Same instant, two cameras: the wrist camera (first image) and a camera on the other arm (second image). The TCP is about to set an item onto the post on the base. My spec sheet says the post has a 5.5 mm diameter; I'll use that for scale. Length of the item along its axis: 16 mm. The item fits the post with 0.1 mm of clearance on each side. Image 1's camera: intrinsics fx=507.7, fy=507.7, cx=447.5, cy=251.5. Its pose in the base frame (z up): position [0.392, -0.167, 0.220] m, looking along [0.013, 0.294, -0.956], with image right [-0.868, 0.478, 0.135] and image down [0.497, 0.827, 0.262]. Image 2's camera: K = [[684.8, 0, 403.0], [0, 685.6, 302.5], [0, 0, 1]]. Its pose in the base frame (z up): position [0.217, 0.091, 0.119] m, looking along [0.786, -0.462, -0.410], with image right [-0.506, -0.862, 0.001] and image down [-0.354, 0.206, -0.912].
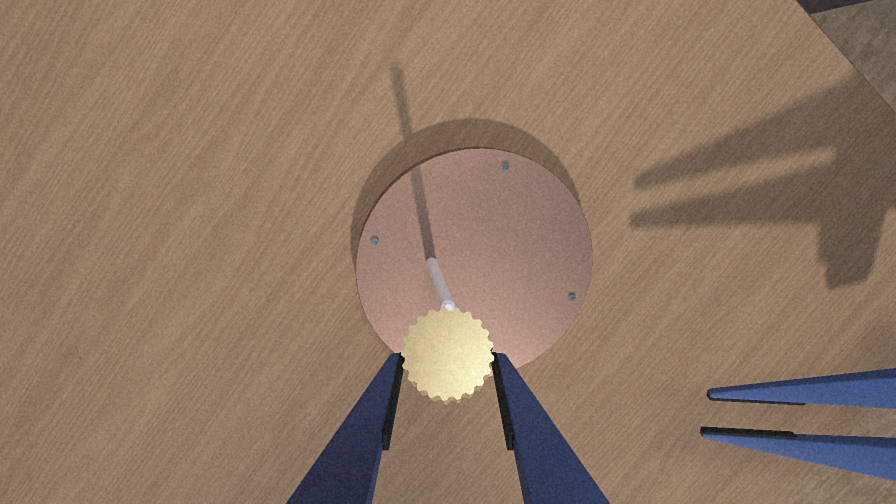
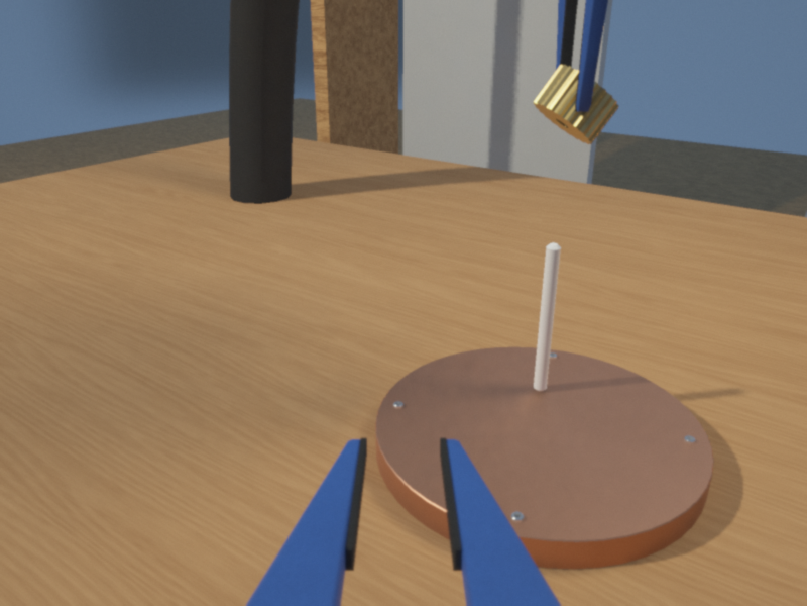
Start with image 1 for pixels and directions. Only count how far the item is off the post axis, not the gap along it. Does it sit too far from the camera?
No.
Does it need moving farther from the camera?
Yes.
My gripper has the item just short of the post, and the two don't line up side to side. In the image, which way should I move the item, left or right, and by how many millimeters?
Right, 5.8 mm
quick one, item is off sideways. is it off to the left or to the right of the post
to the left
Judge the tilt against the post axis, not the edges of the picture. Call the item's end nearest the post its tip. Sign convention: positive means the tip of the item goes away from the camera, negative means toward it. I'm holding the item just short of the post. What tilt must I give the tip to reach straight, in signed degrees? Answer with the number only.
-37
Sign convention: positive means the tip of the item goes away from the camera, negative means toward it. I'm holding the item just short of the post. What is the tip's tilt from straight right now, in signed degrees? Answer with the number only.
37
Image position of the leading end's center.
[448, 360]
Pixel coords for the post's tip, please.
[448, 307]
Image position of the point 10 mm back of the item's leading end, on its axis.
[447, 355]
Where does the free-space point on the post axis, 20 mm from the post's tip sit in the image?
[455, 327]
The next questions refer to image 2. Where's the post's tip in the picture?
[553, 244]
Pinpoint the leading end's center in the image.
[561, 123]
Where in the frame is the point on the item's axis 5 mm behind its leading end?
[570, 112]
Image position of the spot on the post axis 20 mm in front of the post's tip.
[558, 194]
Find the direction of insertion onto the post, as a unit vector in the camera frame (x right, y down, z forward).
[0.00, 0.91, 0.41]
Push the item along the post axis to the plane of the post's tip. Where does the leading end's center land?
[551, 239]
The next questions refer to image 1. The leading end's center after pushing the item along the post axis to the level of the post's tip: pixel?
[433, 307]
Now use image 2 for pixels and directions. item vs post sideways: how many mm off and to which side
1.3 mm, left
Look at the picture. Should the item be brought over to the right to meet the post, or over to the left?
right
